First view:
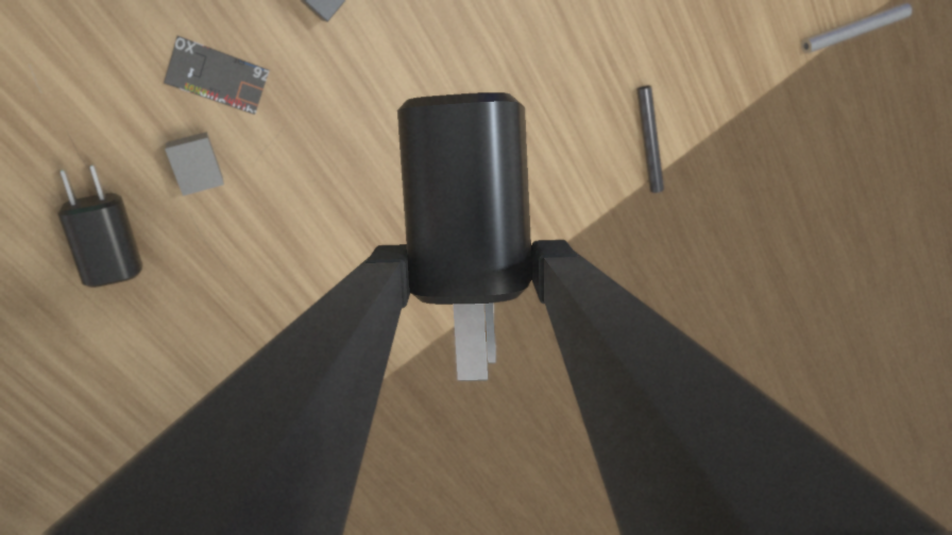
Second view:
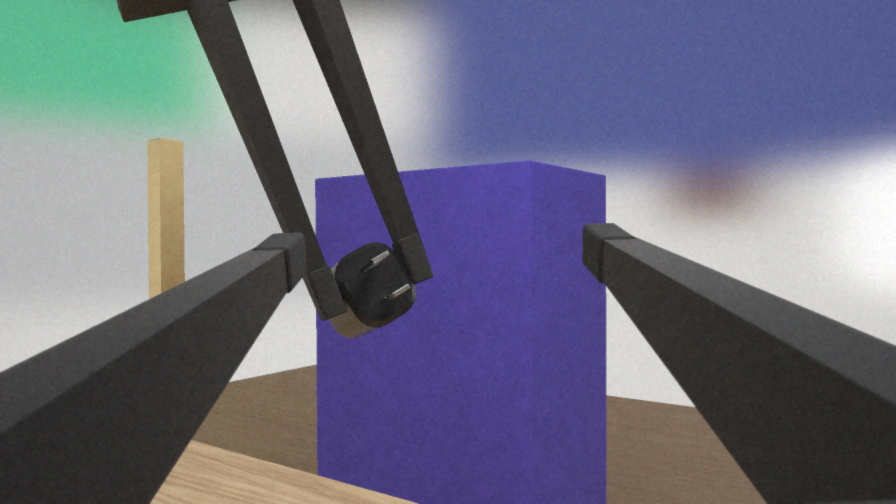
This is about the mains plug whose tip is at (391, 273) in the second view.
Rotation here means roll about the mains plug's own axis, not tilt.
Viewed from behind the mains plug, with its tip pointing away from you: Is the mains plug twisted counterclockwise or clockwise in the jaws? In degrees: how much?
Clockwise, 10°
